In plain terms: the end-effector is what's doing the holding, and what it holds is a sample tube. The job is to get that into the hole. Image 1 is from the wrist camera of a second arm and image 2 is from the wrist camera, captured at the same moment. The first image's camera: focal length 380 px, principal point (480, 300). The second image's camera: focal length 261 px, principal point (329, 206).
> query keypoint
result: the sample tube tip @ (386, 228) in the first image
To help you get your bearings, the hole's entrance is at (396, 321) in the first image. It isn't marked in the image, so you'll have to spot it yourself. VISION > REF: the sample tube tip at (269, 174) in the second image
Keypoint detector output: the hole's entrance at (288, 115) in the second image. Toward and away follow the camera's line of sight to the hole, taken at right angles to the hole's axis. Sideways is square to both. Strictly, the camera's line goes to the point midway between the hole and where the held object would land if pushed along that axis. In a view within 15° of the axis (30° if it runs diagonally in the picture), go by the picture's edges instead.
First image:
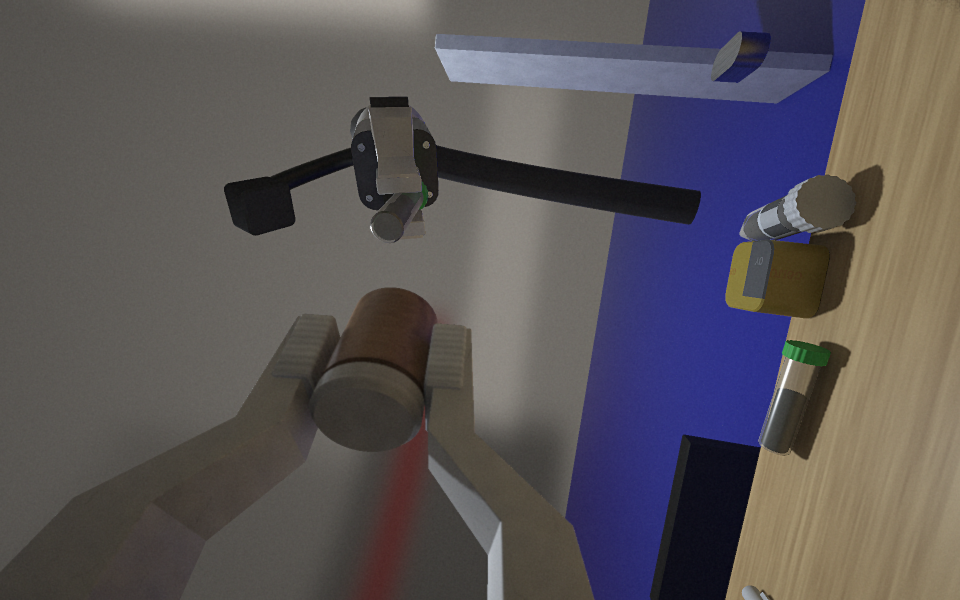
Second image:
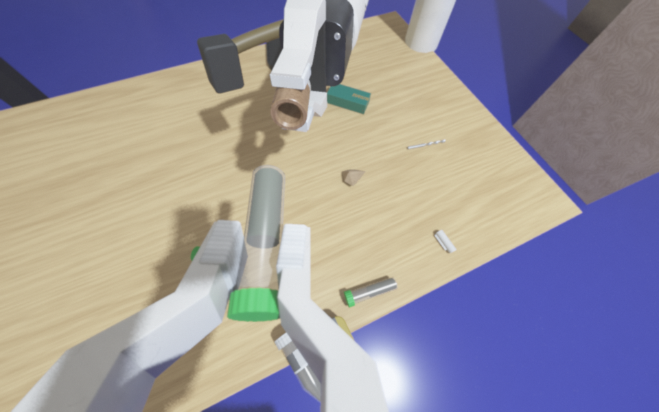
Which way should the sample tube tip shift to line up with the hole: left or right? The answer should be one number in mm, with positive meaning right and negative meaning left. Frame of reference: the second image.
4.3
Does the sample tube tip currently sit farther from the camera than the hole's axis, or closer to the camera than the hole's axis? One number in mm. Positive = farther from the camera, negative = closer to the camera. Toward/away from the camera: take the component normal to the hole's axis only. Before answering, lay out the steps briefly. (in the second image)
The second image: tip at (269, 174), hole at (288, 115)
The first image: tip at (386, 228), hole at (396, 321)
Let g be the gap along the axis, d the offset away from the second image's camera, and s the offset to the right in the second image
s ≈ -4.3 mm
In the second image it looks 28.8 mm out along the axis: 0.61 g + 0.79 d + 0.01 s = 28.8
In the first image it looks -17.1 mm across the axis (right is positive): 0.84 d + 0.55 s = -17.1
Solving: g = 70.0 mm, d = -17.5 mm
=> -17.5
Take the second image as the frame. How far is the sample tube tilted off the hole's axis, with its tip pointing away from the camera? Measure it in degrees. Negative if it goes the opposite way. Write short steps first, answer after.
Tip at (269, 174)
50 mm back along its center line: (259, 277)
If it were straight, that would be at (248, 276)
The difference has a component of 0.1 px farther from the camera
At about 0.86 px/mm, that's 0.1 / 0.86 = 0.1 mm
Its tail end leans asin(0.1 / 50) = 0° that way
=> 0
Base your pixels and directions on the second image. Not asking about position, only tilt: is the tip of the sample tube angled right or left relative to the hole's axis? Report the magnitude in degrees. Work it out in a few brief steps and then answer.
Tip at (269, 174)
50 mm back along its center line: (259, 277)
If it were straight, that would be at (248, 276)
The difference has a component of 11.8 px right
At about 2.74 px/mm, that's 11.8 / 2.74 = 4.3 mm
Its tail end leans asin(4.3 / 50) = 5° that way, so its tip points left
=> Left, 5 degrees
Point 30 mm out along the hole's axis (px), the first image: (412, 272)
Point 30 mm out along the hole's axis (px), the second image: (283, 145)
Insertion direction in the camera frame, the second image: [0.03, -0.83, 0.56]
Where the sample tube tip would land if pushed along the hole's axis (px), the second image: (286, 91)
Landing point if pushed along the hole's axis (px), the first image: (337, 320)
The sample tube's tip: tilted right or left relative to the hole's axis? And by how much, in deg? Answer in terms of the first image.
Left, 3 degrees
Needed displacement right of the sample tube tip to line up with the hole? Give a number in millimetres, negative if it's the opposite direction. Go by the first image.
16.3
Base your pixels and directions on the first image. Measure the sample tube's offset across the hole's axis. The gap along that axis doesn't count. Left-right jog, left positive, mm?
-16.3 mm
